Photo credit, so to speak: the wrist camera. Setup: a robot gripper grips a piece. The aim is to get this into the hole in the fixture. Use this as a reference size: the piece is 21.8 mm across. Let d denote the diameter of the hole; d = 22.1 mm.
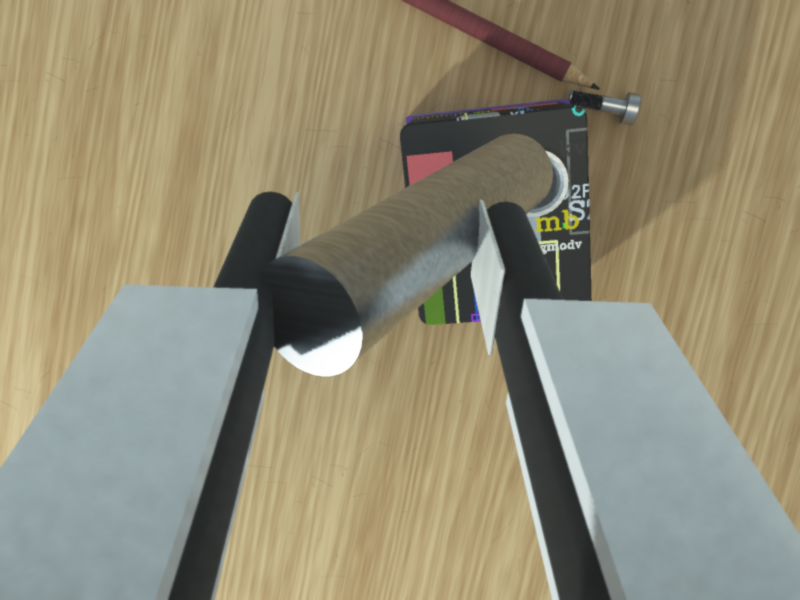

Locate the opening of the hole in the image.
x=534, y=183
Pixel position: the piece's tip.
x=515, y=172
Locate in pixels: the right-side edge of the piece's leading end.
x=552, y=177
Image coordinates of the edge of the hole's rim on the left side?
x=507, y=183
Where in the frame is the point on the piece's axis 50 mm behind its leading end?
x=434, y=228
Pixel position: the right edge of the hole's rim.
x=560, y=183
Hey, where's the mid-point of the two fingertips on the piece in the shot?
x=388, y=235
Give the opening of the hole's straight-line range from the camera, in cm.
28.7 cm
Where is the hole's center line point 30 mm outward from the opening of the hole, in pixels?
x=542, y=195
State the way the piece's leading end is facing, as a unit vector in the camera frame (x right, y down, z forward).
[0.49, -0.39, 0.78]
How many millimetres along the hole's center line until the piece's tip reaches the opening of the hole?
Hard to tell when looking along the axis: about 86 to 116 mm. A look from the side would settle it.
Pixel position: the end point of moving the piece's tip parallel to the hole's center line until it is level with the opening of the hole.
x=496, y=142
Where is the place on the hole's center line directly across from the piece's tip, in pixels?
x=569, y=232
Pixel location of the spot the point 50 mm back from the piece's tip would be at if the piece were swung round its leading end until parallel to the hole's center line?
x=534, y=204
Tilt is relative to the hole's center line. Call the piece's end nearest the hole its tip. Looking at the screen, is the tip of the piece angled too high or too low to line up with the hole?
Too high
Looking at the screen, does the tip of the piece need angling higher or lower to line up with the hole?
Lower
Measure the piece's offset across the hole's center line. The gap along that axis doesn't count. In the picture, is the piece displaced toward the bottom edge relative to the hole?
No
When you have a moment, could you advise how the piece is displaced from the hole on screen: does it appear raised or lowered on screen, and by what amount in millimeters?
Raised, 16.6 mm
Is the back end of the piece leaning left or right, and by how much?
Left, 25°
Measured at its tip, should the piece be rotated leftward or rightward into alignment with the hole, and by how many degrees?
Leftward, 25°
